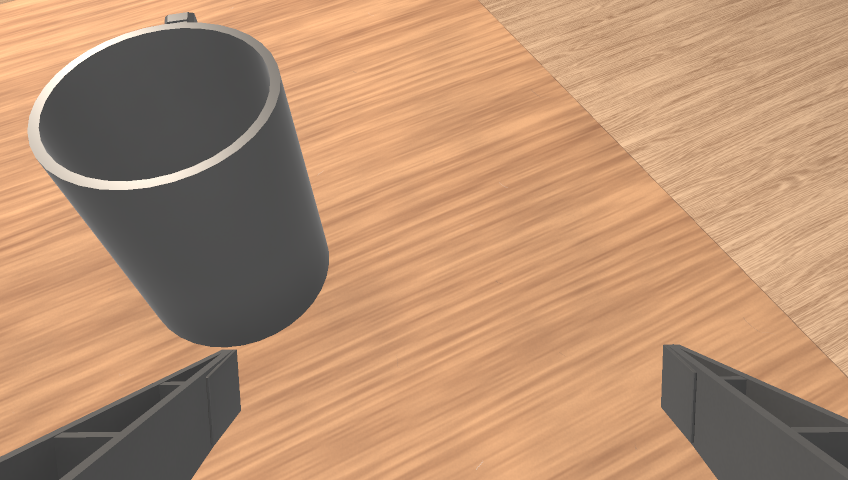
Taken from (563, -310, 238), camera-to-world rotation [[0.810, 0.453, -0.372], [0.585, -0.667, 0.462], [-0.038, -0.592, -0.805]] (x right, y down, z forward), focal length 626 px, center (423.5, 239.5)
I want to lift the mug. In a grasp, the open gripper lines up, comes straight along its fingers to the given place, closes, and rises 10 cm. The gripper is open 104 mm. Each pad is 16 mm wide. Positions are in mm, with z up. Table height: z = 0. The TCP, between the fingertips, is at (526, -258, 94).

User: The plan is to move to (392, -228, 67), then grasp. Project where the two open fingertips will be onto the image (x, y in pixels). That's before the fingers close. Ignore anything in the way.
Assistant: (70, 161) and (339, 155)

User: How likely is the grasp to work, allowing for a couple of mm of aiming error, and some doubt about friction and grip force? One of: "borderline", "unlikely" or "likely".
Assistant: likely

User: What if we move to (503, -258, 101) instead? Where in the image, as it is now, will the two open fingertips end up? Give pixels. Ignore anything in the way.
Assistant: (169, 321) and (581, 315)

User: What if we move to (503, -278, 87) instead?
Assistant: (130, 401) and (536, 398)
